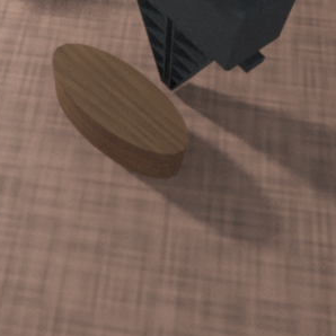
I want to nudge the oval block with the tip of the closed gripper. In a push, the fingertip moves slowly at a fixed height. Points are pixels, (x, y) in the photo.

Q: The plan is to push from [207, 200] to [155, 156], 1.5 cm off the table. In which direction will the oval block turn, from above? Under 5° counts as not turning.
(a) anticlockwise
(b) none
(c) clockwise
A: b
